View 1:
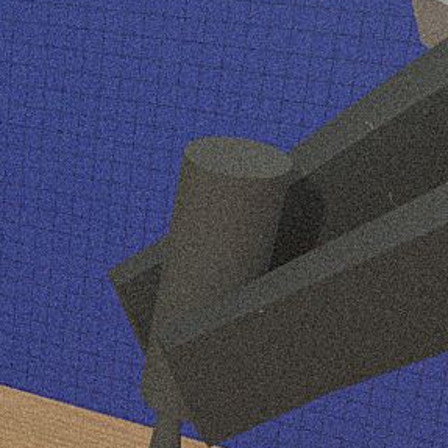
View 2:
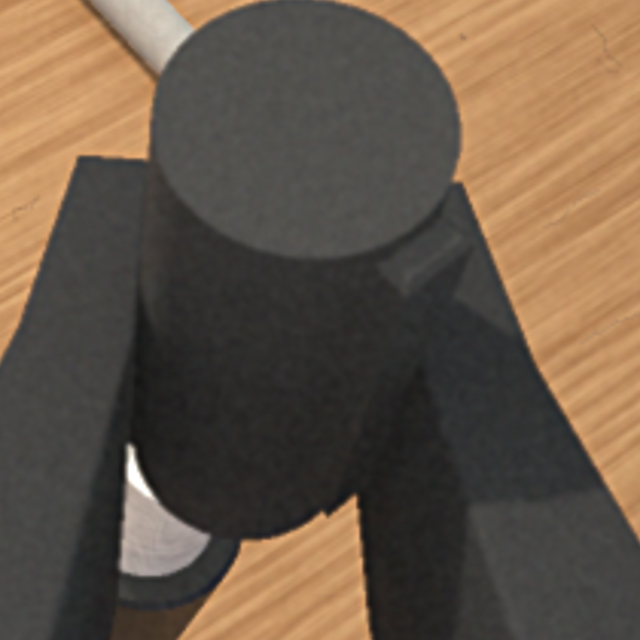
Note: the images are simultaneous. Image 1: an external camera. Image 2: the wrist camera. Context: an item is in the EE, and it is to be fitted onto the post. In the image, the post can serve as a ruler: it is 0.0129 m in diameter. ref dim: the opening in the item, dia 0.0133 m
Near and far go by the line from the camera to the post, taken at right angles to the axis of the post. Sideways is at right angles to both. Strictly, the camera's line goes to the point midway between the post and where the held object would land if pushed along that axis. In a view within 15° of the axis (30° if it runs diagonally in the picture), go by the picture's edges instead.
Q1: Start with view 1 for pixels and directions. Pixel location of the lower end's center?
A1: x=188, y=397
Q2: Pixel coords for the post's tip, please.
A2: x=169, y=412
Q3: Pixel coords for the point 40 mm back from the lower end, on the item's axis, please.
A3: x=232, y=180
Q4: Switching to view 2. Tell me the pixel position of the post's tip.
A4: x=210, y=388
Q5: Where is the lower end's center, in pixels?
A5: x=240, y=437
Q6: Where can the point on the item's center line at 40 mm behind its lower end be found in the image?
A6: x=297, y=160
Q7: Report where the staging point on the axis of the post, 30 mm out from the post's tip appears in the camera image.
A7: x=316, y=197
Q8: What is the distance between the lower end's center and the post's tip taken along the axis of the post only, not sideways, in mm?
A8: 1.4 mm
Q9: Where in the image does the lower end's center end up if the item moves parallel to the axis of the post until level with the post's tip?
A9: x=236, y=444
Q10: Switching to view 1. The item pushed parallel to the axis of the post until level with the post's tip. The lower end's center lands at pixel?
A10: x=187, y=405
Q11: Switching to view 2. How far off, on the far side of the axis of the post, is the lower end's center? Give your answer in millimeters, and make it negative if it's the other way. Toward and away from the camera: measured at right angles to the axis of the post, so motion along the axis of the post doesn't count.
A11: -2.9
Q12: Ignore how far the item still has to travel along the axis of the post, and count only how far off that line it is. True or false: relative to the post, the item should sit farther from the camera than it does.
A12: True
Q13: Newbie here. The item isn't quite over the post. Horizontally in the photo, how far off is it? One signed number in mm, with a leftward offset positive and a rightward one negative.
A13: -3.8 mm
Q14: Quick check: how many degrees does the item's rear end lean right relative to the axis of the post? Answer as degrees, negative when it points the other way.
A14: -8
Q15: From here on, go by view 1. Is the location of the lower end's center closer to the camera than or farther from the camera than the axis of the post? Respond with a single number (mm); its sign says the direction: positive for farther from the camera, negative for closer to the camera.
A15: 3.9
